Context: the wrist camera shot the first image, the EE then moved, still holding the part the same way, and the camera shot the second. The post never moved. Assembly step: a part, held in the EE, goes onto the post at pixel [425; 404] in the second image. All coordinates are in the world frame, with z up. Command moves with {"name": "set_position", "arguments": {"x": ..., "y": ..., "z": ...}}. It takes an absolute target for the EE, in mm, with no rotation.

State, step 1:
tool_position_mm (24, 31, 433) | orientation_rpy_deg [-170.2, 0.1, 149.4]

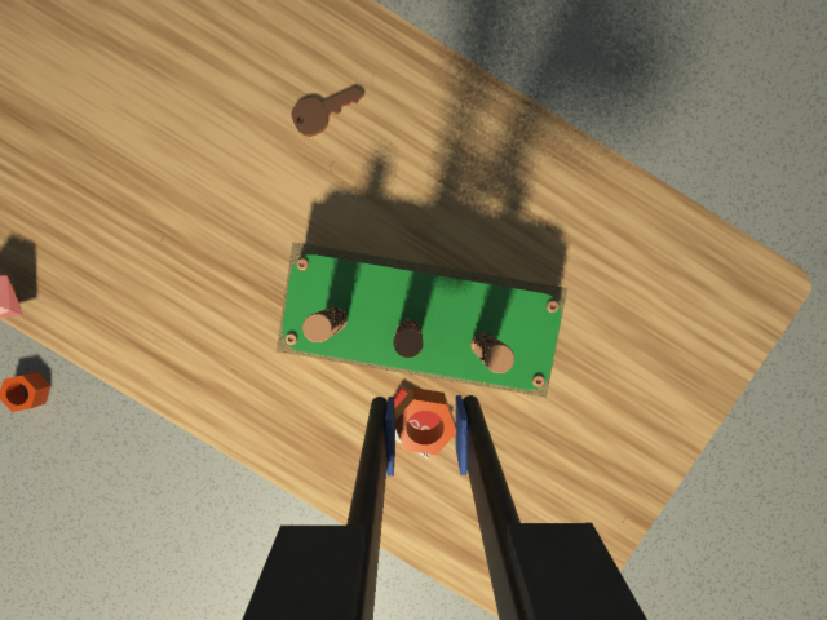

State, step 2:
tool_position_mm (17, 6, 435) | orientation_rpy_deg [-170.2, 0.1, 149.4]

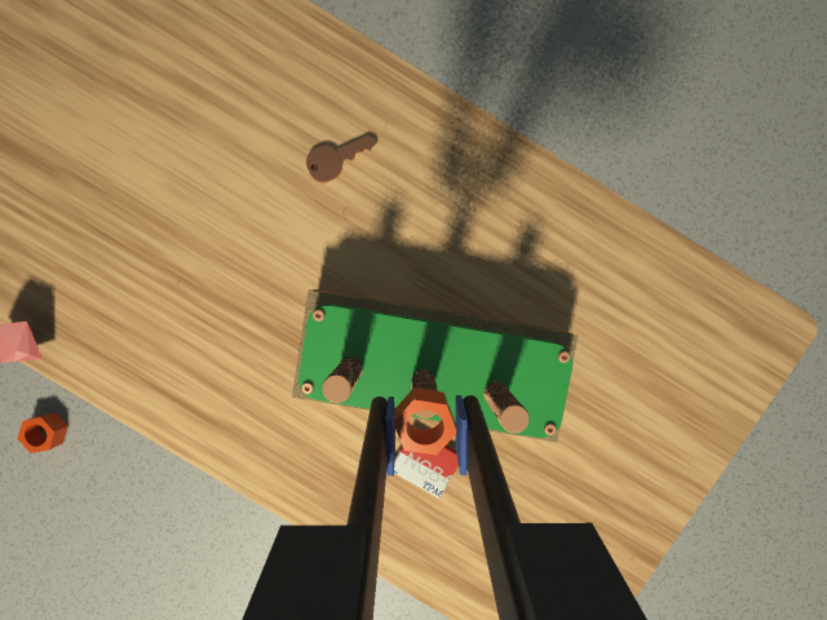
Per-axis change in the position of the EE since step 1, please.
(-7, -25, 2)
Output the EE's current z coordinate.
435
